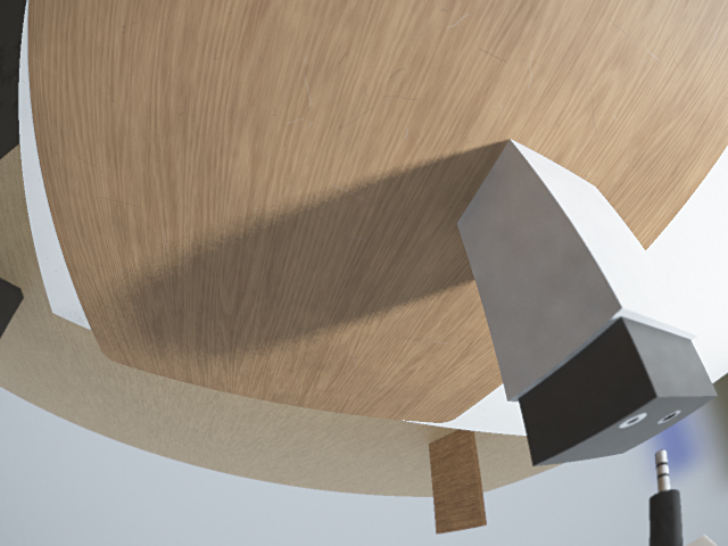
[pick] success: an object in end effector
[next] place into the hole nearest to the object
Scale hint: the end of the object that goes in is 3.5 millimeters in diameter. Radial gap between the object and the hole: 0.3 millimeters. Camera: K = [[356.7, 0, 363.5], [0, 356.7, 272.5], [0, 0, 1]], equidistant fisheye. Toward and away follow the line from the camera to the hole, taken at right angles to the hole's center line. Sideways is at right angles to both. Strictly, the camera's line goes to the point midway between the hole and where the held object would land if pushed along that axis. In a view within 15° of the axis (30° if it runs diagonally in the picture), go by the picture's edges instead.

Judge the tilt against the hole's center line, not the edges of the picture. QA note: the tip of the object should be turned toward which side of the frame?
Left
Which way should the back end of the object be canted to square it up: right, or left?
It should be canted right.
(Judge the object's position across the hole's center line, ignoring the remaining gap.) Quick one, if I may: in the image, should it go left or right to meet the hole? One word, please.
left
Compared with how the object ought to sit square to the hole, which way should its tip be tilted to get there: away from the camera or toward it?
Toward it
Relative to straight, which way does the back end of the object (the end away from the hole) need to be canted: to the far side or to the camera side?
Far side
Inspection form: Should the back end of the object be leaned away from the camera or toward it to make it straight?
The back end should be leaned 24° away from the camera.
